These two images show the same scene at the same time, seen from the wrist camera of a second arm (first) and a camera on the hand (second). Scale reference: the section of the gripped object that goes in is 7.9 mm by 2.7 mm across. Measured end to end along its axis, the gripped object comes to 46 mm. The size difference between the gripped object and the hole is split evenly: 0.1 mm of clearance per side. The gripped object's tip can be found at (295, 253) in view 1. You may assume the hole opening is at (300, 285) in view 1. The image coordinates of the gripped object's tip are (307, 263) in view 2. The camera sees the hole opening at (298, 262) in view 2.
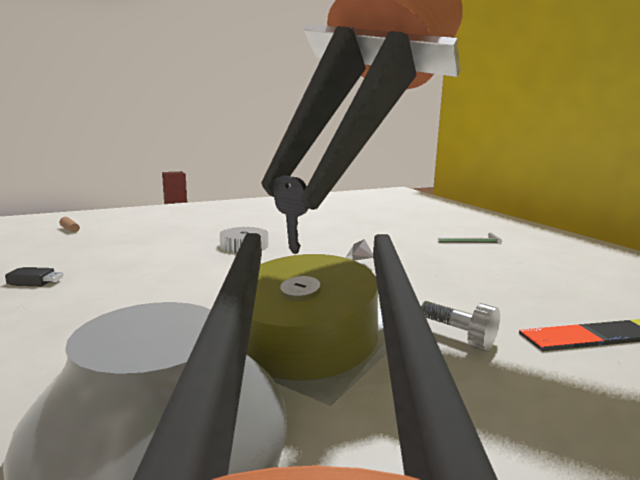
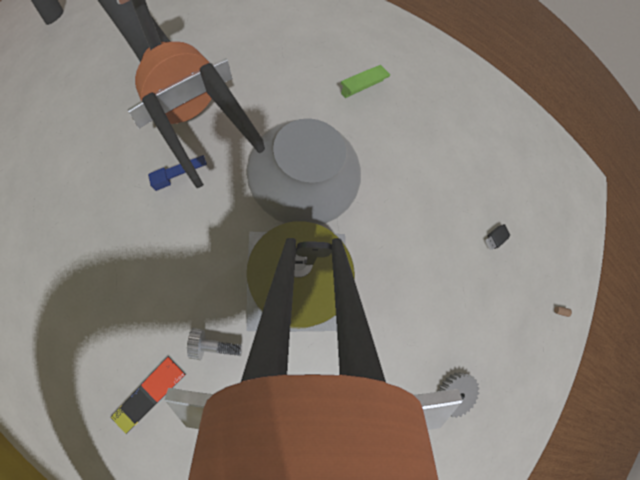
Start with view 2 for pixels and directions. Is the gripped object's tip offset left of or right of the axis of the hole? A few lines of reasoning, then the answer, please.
Tip at (307, 263), hole at (298, 262)
Gap along the axis ≈ 17.5 mm
Pushed straight in, it lands at (305, 269)
Its miss has a component of 7.2 px right
Scale that way ≈ 1.24 px/mm
Offset = 7.2 / 1.24 = 5.8 mm
=> right
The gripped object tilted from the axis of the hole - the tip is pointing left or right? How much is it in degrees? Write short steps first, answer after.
Tip at (307, 263)
30 mm back along its center line: (312, 252)
If it were straight, that would be at (312, 252)
The difference has a component of 0.0 px left
At about 1.52 px/mm, that's 0.0 / 1.52 = 0.0 mm
Its rear end leans asin(0.0 / 30) = 0° that way
=> 0 deg
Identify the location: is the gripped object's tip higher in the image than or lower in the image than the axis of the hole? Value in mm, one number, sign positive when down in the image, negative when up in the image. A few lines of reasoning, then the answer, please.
Tip at (307, 263), hole at (298, 262)
Gap along the axis ≈ 17.5 mm
Pushed straight in, it lands at (305, 269)
Its miss has a component of 6.4 px down in the image
Scale that way ≈ 1.2 px/mm
Offset = 6.4 / 1.2 = 5.3 mm
=> 5.3
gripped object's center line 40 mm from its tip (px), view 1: (290, 188)
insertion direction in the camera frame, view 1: [0.06, 0.92, 0.39]
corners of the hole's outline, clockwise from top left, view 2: (293, 260), (303, 260), (303, 264), (293, 264)
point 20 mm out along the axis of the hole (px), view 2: (300, 255)
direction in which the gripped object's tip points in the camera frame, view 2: [-0.14, 0.32, 0.94]
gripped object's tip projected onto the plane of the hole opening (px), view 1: (298, 279)
